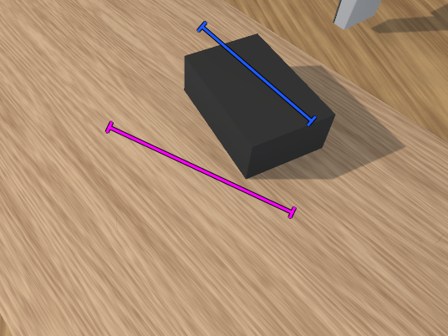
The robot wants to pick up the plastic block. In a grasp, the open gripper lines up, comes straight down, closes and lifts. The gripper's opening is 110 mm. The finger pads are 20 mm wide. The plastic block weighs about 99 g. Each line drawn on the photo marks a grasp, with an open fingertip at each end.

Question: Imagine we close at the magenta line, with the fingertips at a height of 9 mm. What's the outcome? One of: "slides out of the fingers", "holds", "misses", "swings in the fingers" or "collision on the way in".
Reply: misses
